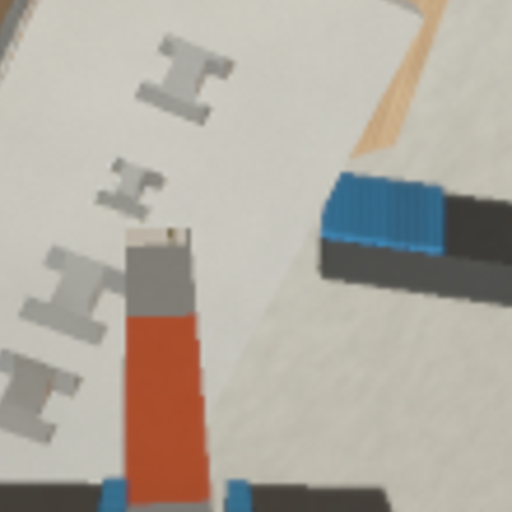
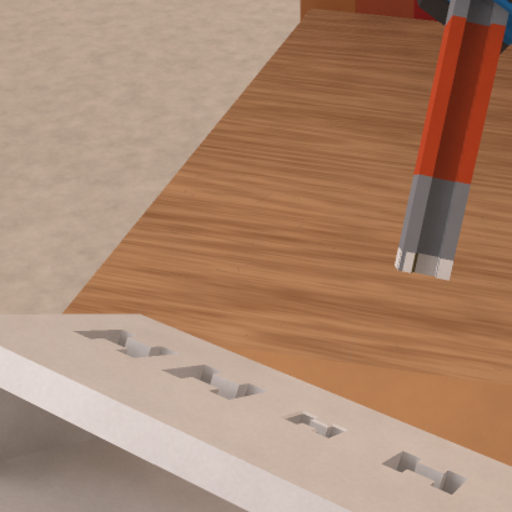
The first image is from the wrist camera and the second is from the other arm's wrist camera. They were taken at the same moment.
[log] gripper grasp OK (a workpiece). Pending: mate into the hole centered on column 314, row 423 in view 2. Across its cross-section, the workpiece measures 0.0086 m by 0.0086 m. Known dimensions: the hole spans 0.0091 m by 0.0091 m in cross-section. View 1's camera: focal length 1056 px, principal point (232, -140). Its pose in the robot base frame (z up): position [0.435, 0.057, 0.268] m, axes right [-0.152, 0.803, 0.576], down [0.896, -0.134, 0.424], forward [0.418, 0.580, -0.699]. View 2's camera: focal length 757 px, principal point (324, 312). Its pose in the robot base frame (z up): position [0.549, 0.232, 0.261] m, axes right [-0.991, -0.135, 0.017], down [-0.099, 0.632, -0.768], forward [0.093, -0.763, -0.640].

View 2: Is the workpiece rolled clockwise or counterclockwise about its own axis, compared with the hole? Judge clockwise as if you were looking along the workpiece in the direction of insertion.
counterclockwise

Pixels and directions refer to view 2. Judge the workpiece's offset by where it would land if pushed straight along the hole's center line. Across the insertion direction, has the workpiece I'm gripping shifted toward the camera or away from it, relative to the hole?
It has shifted toward the camera.

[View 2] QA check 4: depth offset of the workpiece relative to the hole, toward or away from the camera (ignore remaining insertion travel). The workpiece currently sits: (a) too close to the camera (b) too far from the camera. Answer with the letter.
a

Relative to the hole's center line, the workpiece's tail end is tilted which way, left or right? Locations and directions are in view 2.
left

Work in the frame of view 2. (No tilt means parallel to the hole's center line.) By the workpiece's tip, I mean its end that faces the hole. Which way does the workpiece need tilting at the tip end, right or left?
Left

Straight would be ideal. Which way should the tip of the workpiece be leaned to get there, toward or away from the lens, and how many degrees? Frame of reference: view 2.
Toward the lens, 3°

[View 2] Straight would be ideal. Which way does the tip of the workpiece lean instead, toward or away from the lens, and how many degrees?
Away from the lens, 3°
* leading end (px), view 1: (157, 254)
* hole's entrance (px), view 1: (129, 190)
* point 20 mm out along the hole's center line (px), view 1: (125, 261)
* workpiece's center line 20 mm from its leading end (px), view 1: (161, 369)
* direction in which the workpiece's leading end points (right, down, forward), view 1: [-0.09, -0.33, 0.94]
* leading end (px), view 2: (421, 272)
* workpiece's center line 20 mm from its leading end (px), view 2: (446, 156)
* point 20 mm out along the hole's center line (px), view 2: (347, 320)
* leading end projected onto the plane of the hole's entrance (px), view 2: (364, 445)
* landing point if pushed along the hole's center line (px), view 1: (158, 140)

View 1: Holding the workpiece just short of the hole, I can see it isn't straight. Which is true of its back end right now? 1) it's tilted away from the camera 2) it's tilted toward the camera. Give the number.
1

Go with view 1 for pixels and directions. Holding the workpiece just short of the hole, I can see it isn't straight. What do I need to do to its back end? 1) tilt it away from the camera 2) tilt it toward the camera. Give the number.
2
